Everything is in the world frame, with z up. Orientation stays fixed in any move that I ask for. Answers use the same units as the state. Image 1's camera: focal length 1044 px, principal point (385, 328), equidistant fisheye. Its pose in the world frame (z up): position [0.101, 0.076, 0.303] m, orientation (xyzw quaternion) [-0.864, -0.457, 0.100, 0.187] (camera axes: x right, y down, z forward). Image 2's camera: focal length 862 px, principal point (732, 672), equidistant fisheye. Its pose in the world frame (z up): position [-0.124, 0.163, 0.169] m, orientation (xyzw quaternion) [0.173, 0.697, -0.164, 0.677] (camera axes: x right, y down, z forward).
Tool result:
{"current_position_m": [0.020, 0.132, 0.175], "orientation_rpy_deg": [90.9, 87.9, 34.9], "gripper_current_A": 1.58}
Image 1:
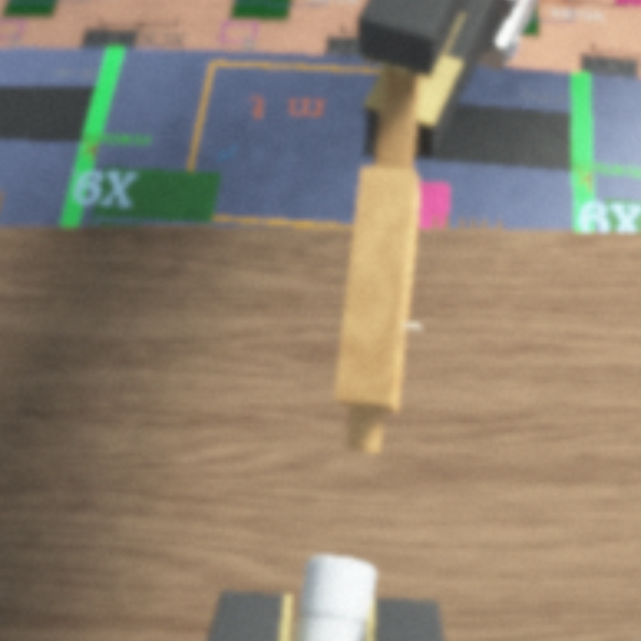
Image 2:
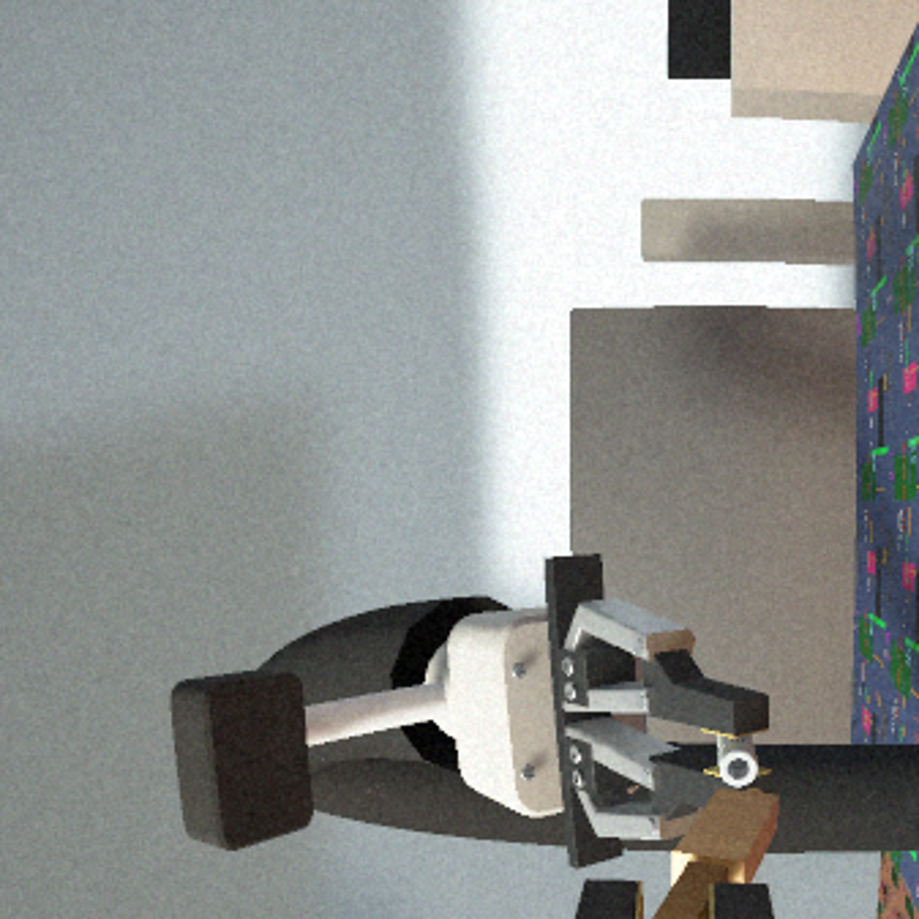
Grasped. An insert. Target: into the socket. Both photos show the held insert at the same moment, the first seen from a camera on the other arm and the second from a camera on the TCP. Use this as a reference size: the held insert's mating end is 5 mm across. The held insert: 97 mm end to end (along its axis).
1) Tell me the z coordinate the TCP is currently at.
0.175
